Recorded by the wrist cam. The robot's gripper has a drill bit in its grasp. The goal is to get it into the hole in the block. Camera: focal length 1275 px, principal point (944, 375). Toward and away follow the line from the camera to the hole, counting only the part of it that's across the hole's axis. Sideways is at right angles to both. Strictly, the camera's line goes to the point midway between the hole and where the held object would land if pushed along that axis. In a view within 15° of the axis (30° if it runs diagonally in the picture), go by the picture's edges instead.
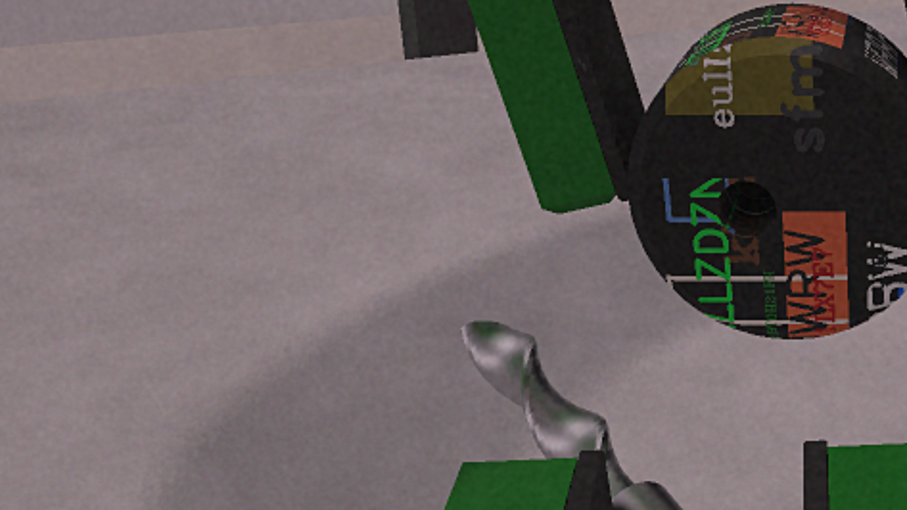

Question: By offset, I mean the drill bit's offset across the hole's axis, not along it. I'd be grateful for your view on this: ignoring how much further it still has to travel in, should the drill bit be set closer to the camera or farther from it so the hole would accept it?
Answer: closer
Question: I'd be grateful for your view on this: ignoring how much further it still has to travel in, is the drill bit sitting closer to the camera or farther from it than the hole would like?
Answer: farther
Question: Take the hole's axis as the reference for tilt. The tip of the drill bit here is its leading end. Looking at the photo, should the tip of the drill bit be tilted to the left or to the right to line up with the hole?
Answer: To the right.
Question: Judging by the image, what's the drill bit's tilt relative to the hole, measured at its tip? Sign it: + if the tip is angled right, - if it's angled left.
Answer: -36°
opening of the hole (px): (746, 209)
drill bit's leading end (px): (490, 334)
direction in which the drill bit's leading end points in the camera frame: [-0.61, -0.49, 0.63]
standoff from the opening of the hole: 22 mm
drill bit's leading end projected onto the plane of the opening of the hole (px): (538, 265)
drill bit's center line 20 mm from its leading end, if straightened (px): (433, 415)
